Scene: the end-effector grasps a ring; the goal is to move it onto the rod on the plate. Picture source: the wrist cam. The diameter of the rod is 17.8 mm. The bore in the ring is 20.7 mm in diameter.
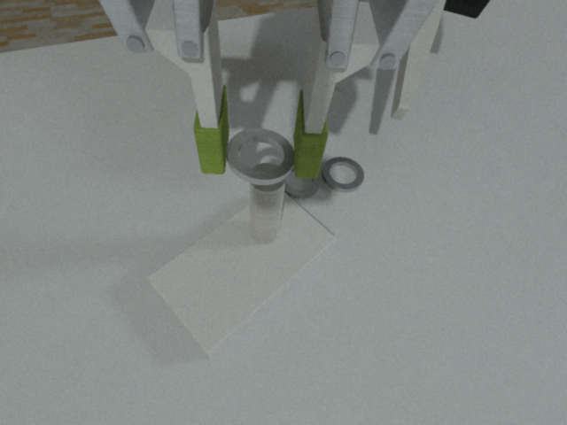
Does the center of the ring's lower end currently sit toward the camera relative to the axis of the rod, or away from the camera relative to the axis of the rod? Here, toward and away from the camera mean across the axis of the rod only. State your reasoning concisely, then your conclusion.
Lower end at (260, 158), rod at (267, 176)
Gap along the axis ≈ 10.5 mm
Pushed straight on, it lands at (259, 173)
Its miss has a component of 2.8 px away from the camera
Scale that way ≈ 1.63 px/mm
Offset = 2.8 / 1.63 = 1.7 mm
Answer: away

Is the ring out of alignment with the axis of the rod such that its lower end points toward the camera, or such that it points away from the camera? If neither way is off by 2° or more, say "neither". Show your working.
If it were straight, the ring would be seen about 42° from end-on
It's seen about 42° from end-on
Its top leans 42 - 42 = 0°
Answer: neither

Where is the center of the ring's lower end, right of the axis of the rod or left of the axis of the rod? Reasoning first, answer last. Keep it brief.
Lower end at (260, 158), rod at (267, 176)
Gap along the axis ≈ 10.5 mm
Pushed straight on, it lands at (259, 173)
Its miss has a component of 7.5 px left
Scale that way ≈ 2.1 px/mm
Offset = 7.5 / 2.1 = 3.6 mm
Answer: left

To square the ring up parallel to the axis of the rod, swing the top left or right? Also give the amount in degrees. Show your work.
Lower end at (260, 158)
10 mm back along its center line: (263, 143)
If it were straight, that would be at (260, 143)
The difference has a component of 2.0 px right
At about 2.33 px/mm, that's 2.0 / 2.33 = 0.9 mm
Its top leans asin(0.9 / 10) = 5° that way, so its lower end points left
Answer: left, 5°
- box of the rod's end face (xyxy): [248, 162, 285, 191]
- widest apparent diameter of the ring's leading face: 67 px
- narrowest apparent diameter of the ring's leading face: 50 px
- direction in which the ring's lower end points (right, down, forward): [-0.17, 0.54, 0.83]
